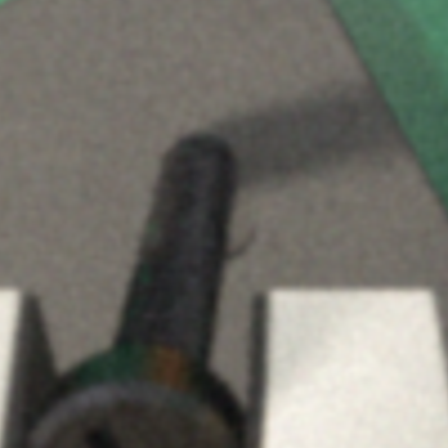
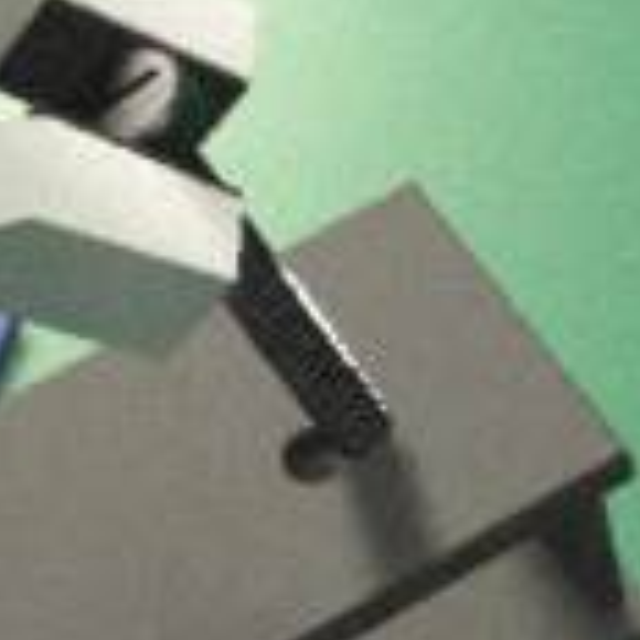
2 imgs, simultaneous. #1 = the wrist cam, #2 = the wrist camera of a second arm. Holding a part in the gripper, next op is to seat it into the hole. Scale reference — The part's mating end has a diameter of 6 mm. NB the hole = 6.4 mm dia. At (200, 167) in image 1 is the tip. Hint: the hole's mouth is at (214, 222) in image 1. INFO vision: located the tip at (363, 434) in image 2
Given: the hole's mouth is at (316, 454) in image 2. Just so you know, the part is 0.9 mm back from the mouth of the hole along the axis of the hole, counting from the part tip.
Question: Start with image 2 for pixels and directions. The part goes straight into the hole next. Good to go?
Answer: Not yet. Swing the part's rear end 13 deg to the right and 8 deg toward the viewer, pivoting on its tip. Move the part 0.004 m to the left. Then guide it straight in.
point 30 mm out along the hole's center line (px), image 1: (213, 299)
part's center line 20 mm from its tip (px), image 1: (176, 282)
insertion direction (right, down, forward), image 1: [-0.07, -0.06, 1.00]
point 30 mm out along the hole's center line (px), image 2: (241, 237)
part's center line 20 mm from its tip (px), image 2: (258, 292)
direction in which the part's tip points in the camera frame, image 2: [0.37, 0.62, 0.69]
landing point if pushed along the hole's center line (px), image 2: (365, 439)
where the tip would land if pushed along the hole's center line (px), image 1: (201, 166)
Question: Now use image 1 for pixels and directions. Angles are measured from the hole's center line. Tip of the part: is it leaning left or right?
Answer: Right.
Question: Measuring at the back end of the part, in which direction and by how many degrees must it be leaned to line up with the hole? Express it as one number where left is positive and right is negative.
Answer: -4°
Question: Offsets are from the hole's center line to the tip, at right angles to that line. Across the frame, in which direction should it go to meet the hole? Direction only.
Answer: right
